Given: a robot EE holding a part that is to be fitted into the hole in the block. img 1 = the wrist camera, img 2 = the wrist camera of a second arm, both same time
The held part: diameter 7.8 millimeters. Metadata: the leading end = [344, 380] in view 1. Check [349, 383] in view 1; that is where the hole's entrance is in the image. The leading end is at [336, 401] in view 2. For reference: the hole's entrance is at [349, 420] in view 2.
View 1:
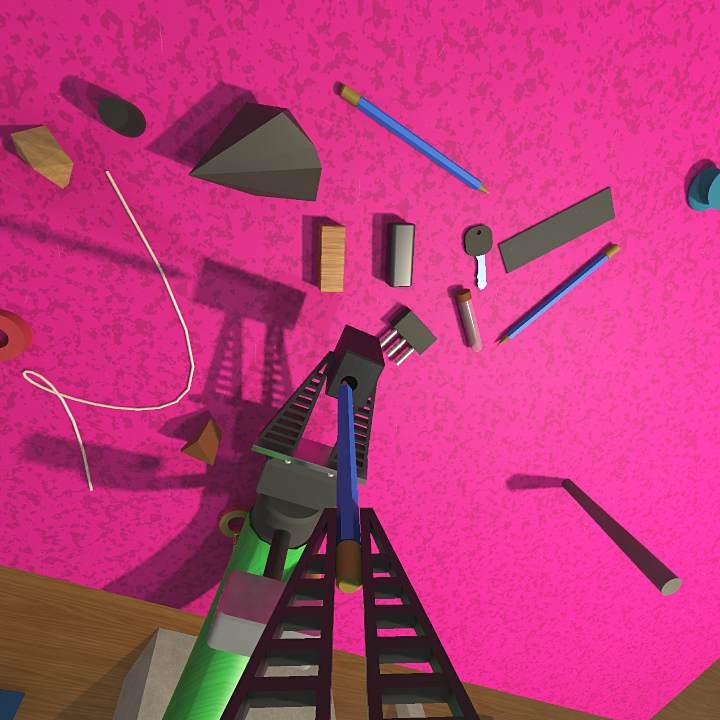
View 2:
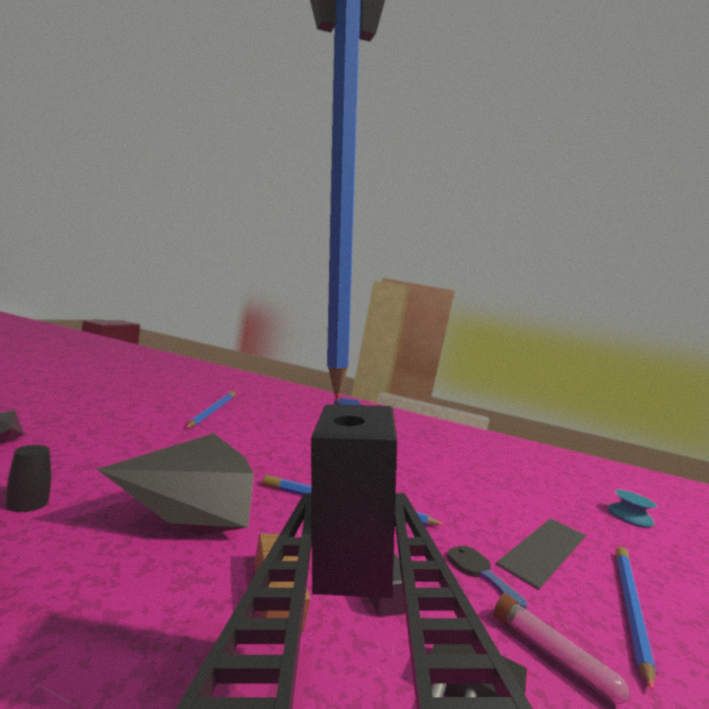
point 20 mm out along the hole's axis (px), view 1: [349, 398]
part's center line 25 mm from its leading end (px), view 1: [345, 401]
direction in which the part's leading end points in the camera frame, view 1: [-0.04, -0.38, 0.93]
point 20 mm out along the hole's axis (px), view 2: [349, 360]
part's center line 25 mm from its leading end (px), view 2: [338, 325]
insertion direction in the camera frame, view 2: [-0.01, 0.98, 0.17]
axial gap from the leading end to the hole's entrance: 0.6 cm
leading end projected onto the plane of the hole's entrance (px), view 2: [336, 417]
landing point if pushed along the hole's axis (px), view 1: [344, 377]
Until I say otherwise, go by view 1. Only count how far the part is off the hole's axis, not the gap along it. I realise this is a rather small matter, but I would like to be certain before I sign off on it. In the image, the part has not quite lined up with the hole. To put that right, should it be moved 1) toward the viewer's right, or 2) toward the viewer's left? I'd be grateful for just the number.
1
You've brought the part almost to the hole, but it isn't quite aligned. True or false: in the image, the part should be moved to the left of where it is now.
False
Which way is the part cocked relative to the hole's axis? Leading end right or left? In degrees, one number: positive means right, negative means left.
-1
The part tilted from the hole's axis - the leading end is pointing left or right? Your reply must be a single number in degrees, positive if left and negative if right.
+1
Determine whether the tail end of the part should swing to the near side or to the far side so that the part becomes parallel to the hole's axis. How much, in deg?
1 deg to the near side
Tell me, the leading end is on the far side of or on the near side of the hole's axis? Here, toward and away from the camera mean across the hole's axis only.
near side
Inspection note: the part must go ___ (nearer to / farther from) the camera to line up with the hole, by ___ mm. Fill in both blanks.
Farther from, 4 mm
